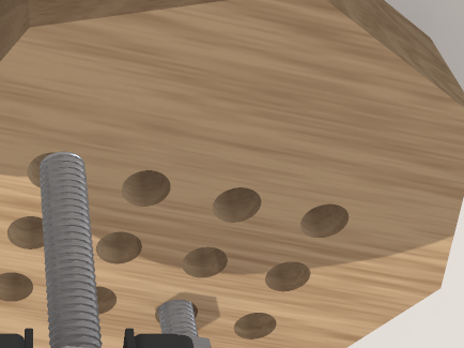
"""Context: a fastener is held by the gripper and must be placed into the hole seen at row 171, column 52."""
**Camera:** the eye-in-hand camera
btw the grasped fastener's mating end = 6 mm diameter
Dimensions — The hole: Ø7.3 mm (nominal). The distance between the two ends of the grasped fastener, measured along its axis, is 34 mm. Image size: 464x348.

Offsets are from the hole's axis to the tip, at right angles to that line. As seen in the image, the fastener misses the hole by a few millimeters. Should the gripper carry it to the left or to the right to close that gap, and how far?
To the left, 1.4 mm

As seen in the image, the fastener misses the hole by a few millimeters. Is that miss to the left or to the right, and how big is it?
To the right, 1.4 mm

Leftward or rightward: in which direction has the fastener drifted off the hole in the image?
Rightward

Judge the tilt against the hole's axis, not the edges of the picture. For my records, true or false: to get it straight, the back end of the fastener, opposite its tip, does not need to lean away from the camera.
True

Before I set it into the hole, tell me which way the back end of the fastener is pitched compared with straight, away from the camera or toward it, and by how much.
Away from the camera by 12°

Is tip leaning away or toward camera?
toward

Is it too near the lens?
Yes

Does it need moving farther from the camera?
Yes.

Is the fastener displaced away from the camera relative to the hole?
No
